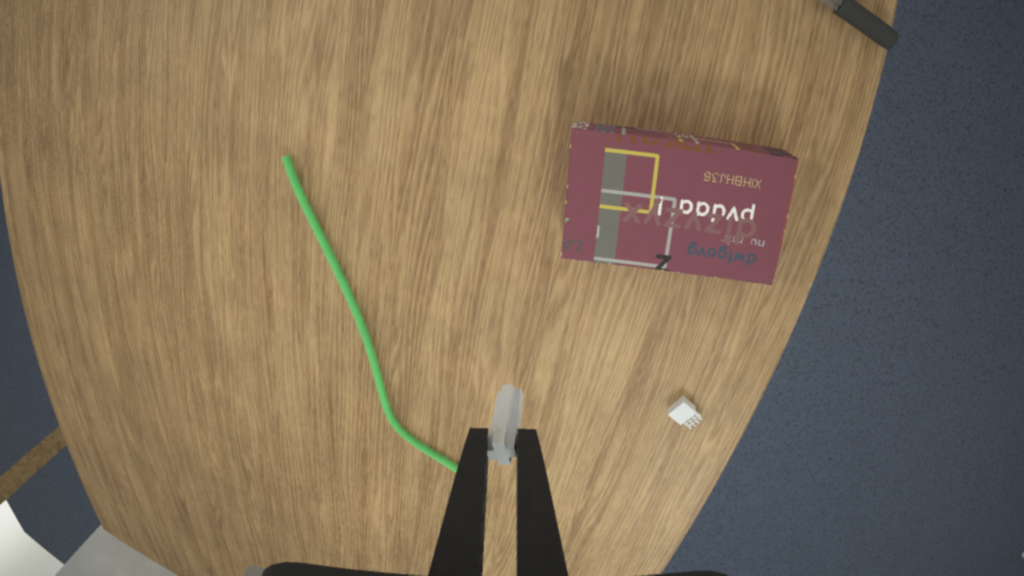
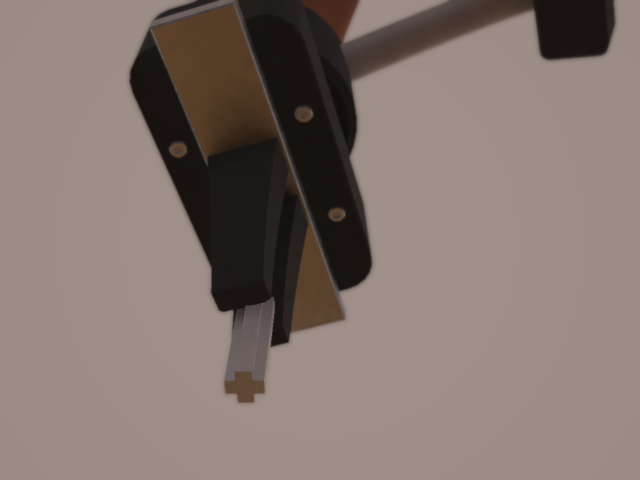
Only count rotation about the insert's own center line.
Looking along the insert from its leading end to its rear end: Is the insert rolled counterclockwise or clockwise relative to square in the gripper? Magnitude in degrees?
15° clockwise
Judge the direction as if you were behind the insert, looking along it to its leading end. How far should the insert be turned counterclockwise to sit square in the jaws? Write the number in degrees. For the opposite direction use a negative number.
-15
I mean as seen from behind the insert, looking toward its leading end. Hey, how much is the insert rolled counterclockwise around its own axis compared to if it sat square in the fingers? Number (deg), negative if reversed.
15
